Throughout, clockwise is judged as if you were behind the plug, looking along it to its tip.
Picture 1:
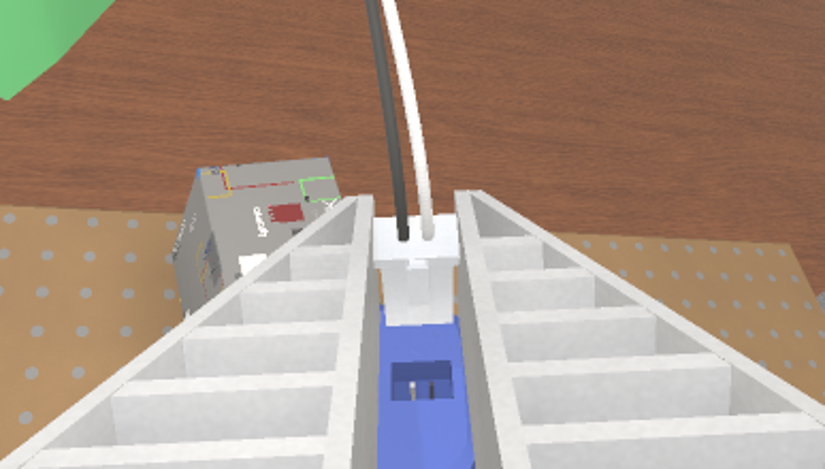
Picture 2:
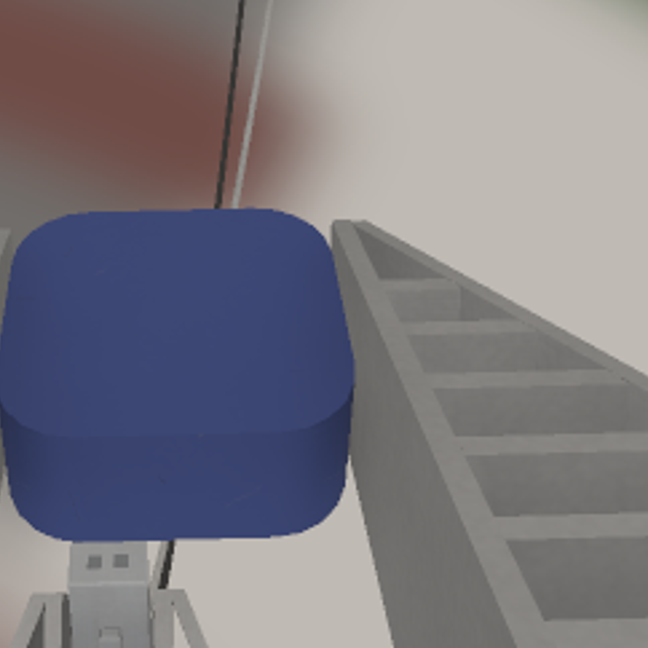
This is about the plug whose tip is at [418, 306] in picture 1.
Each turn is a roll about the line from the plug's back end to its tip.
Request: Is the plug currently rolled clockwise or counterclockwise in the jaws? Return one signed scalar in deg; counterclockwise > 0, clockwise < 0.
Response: 0
